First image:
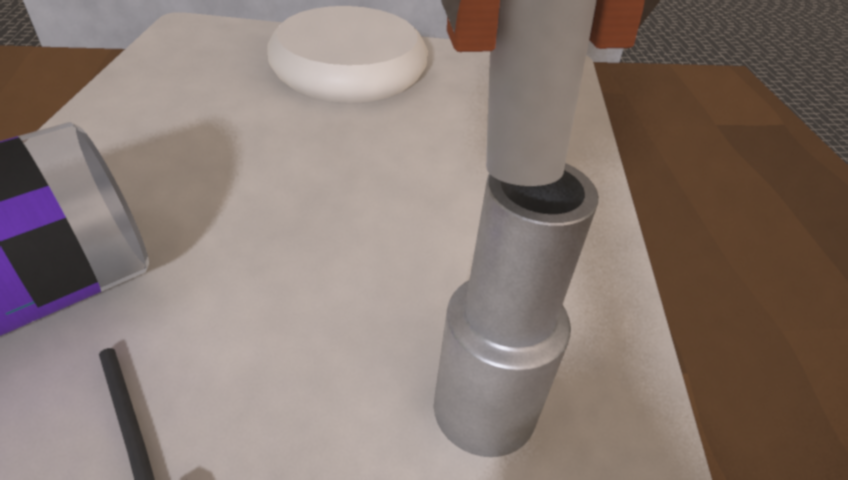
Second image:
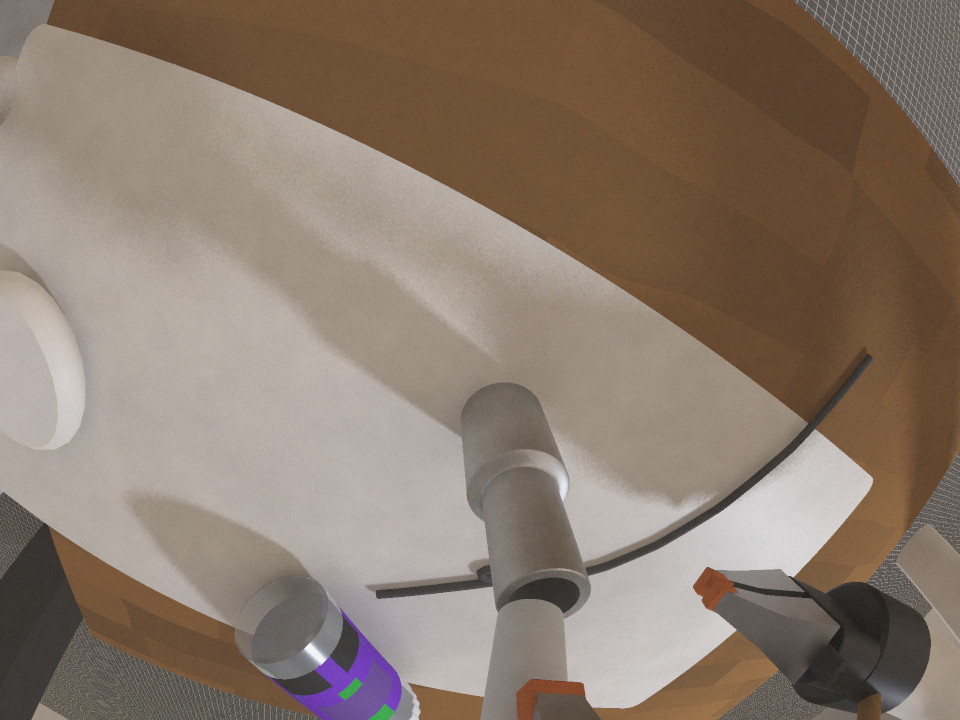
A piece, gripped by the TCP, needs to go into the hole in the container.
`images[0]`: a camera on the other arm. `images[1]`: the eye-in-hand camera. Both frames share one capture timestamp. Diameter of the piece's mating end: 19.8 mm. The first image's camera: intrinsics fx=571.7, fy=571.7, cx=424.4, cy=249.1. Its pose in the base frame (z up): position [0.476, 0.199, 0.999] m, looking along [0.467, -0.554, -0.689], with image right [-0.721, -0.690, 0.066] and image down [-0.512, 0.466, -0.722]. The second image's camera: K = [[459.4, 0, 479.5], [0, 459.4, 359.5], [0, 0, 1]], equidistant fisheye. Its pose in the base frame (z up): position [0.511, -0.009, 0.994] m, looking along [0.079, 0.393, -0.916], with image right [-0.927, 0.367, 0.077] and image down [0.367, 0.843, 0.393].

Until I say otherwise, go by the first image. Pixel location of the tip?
[524, 168]
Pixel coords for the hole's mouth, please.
[542, 187]
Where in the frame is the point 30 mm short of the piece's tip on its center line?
[539, 37]
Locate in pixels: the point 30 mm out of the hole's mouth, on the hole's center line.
[573, 69]
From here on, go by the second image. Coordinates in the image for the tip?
[530, 618]
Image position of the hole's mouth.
[544, 600]
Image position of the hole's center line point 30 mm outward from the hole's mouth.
[565, 694]
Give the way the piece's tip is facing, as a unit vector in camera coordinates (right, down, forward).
[0.11, -0.37, 0.92]
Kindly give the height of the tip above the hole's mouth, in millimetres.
3.5 mm
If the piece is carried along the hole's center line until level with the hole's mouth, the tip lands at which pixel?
[528, 608]
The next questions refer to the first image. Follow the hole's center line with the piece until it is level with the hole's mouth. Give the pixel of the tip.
[521, 180]
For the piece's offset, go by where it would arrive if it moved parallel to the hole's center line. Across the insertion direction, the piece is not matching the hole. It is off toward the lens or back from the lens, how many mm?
Back from the lens, 1.0 mm.
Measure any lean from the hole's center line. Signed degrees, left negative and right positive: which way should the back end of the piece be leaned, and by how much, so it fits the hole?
+6°
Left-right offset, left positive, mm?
5.2 mm
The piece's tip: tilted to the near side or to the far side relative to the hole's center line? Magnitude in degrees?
near side, 9°
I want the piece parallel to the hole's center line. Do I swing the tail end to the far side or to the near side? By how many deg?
near side, 9°
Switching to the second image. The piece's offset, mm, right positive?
-4.7 mm
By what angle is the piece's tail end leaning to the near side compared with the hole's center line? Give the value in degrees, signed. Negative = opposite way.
3
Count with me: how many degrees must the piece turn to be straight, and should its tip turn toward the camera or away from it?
3 degrees, toward the camera.
